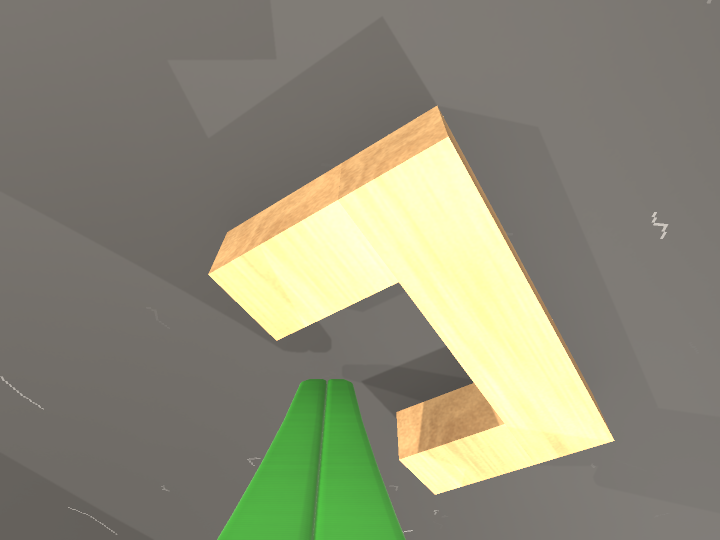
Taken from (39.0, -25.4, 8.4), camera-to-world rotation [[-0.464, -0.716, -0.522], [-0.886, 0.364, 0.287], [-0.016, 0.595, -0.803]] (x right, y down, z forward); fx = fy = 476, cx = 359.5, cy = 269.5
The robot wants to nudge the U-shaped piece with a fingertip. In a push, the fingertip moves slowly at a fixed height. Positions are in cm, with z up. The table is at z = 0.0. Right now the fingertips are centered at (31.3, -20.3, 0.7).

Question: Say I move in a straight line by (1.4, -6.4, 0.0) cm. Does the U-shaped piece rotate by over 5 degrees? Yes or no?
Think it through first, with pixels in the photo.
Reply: The push goes from (327, 385) to (581, 241).
In the photo, it goes mostly right.
The center of mass is at (455, 336).
The push's line passes above the center of mass.
Pushing right, above the center of mass, turns it clockwise.
Answer: Yes
